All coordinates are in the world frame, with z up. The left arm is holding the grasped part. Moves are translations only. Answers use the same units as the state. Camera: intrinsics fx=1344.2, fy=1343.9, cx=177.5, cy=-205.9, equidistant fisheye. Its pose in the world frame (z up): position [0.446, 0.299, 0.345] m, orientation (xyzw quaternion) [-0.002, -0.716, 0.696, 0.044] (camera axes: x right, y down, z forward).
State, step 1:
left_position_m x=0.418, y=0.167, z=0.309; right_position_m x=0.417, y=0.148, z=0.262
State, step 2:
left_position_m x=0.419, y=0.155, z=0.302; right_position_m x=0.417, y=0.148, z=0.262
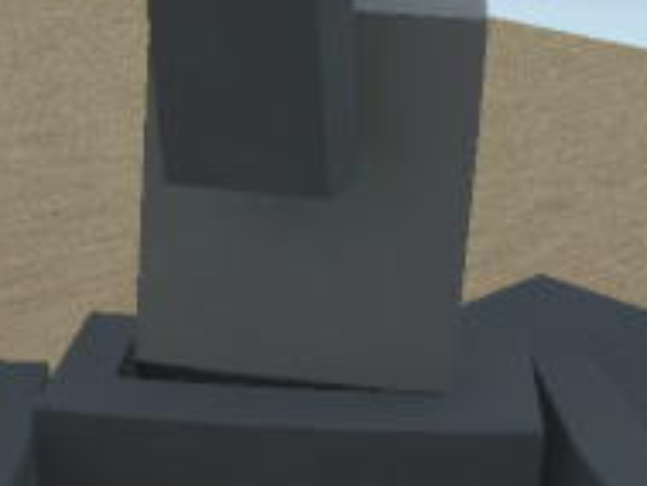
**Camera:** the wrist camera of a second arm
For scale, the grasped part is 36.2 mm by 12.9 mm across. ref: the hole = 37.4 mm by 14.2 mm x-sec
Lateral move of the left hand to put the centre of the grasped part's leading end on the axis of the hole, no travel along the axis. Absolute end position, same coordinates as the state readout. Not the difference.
x=0.421, y=0.152, z=0.302
